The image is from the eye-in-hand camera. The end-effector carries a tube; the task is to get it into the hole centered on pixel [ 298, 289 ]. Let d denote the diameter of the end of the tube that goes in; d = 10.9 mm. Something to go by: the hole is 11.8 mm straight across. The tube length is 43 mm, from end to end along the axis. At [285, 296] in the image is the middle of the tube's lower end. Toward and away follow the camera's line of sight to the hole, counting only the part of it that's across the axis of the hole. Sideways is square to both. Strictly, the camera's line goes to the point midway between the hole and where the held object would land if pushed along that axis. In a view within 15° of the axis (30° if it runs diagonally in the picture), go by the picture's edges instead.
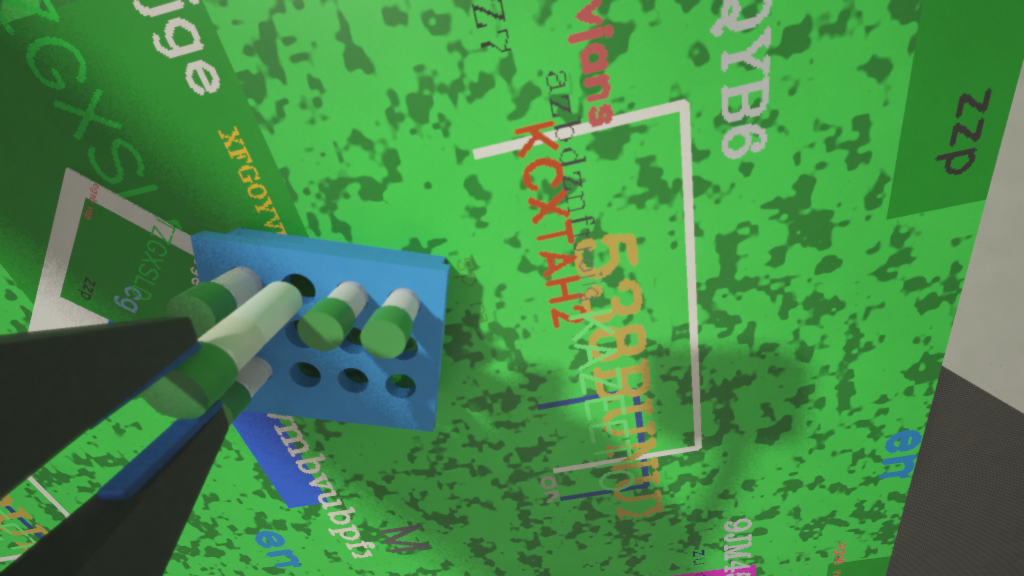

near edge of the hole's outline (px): [309, 280]
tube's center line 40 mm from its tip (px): [185, 385]
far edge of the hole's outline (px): [287, 298]
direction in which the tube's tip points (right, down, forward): [0.00, -0.44, 0.90]
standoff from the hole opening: 16.7 mm
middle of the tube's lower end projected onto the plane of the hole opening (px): [311, 275]
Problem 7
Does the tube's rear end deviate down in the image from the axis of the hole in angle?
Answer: yes
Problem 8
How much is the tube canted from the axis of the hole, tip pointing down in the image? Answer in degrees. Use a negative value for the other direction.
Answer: -1.6
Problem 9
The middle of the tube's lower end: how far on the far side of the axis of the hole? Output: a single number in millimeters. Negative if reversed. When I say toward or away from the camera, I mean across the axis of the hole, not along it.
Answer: -7.5
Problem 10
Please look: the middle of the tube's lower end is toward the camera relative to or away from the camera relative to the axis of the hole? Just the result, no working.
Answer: toward
